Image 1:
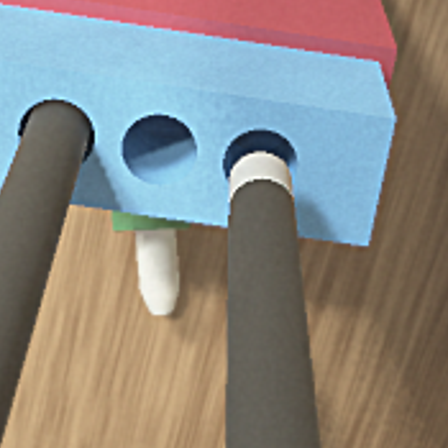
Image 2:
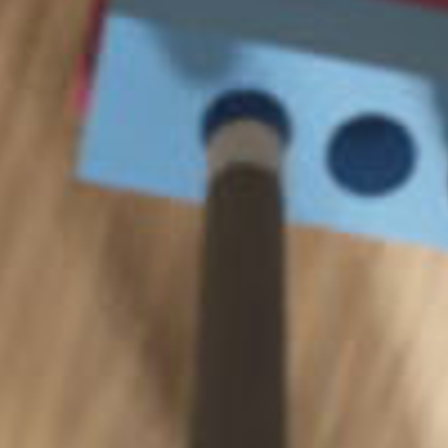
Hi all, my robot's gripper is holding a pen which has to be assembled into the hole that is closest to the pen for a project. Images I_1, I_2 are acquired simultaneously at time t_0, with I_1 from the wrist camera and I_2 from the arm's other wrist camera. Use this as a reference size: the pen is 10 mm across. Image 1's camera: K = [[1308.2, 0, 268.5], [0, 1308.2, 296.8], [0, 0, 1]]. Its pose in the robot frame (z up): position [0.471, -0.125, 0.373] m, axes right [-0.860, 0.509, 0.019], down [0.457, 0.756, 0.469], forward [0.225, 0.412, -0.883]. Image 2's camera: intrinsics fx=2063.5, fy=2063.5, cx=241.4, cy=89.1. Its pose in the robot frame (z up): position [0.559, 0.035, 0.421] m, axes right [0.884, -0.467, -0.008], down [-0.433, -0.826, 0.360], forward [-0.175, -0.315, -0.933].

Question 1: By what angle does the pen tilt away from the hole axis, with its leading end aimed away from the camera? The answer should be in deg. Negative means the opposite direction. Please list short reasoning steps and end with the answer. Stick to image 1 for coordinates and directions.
If it were straight, the pen would be seen about 23° from end-on
It's seen about 20° from end-on
Its rear end leans 23 - 20 = 3° towards the camera, so its leading end points away from the camera
Answer: 3

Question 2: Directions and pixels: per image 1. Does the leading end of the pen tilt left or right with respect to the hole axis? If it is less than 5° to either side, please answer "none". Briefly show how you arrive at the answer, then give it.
Leading end at [260, 180]
50 mm back along its center line: [267, 320]
If it were straight, that would be at [265, 335]
The difference has a component of 2.0 px right
At about 8.0 px/mm, that's 2.0 / 8.0 = 0.2 mm
Its rear end leans asin(0.2 / 50) = 0° that way
Answer: none
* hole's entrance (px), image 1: [260, 164]
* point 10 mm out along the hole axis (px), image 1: [261, 188]
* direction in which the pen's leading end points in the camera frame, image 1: [-0.02, -0.43, 0.90]
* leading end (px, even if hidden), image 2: [246, 153]
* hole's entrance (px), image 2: [246, 130]
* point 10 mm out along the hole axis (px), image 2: [245, 161]
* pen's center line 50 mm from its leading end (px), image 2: [240, 359]
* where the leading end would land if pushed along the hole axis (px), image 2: [246, 132]
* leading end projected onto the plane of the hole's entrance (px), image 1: [259, 163]
